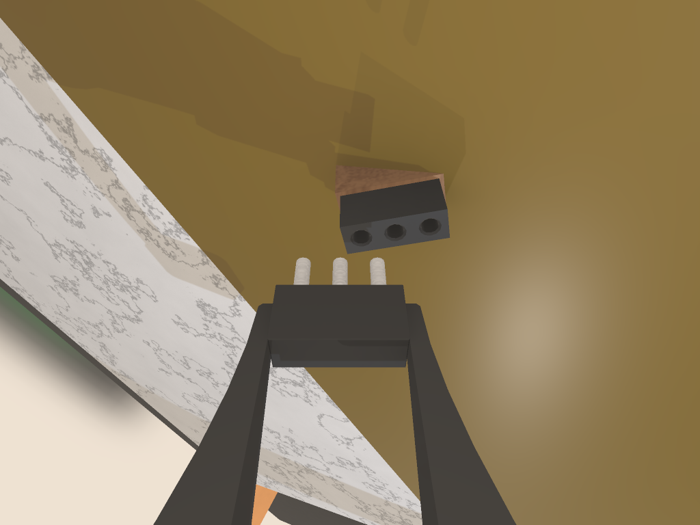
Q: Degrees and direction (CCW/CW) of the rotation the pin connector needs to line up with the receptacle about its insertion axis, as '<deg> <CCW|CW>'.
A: 12 CCW
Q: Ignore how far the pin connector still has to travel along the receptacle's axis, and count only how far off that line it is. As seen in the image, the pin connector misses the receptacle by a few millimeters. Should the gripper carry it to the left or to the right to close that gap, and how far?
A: To the right, 19.0 mm
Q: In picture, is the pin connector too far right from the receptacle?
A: No
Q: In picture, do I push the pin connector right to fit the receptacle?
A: Yes
